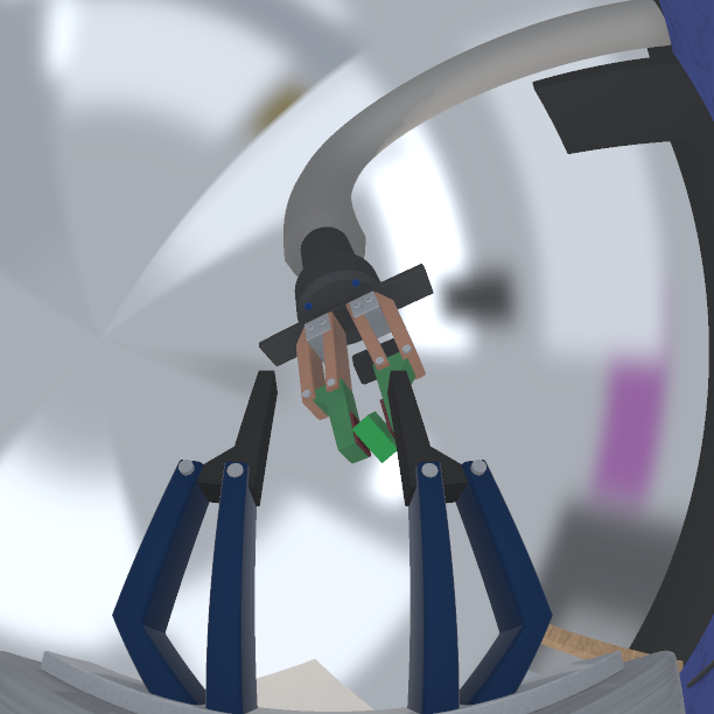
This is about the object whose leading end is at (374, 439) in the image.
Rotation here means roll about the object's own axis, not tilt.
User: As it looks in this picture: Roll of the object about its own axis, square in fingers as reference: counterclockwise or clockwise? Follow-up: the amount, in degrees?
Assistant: Counterclockwise, 19.6°

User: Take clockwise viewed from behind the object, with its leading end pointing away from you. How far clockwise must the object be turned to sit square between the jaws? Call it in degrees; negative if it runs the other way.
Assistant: -19.6

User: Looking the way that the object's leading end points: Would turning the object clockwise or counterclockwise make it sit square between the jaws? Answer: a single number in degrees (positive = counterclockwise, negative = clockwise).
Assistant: 19.6
